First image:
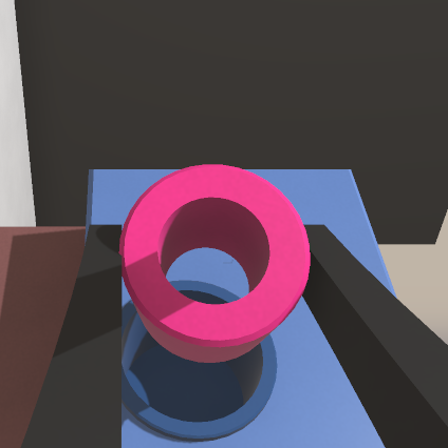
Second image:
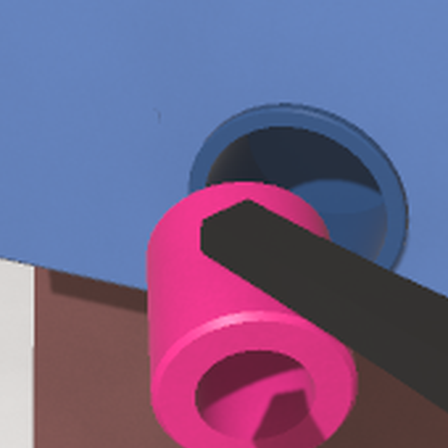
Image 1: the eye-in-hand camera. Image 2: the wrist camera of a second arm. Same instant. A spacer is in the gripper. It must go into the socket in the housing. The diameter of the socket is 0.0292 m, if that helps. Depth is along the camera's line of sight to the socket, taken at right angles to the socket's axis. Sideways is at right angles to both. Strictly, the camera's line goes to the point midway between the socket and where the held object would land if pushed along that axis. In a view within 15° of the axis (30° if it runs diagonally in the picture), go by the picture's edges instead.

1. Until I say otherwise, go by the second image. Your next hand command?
Swing the spacer's tail end 21° to the left, pivoting on its leading end. Move the spacer 4.2 mm to the right. Then push it straight in.
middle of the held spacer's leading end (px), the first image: [206, 288]
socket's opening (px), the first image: [191, 350]
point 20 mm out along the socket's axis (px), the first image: [201, 300]
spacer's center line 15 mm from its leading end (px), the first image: [209, 270]
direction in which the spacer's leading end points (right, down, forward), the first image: [0.10, 0.35, 0.93]
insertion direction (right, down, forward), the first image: [0.00, 0.66, 0.75]
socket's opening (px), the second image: [294, 210]
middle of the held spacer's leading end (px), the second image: [239, 257]
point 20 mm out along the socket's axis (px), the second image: [260, 279]
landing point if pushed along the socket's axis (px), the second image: [270, 197]
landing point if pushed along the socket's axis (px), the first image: [197, 333]
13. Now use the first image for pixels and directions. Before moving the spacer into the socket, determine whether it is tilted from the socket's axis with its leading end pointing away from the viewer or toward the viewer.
away
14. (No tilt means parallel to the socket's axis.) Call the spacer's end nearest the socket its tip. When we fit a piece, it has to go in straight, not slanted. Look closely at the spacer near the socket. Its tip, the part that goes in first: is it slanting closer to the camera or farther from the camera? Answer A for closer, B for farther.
B
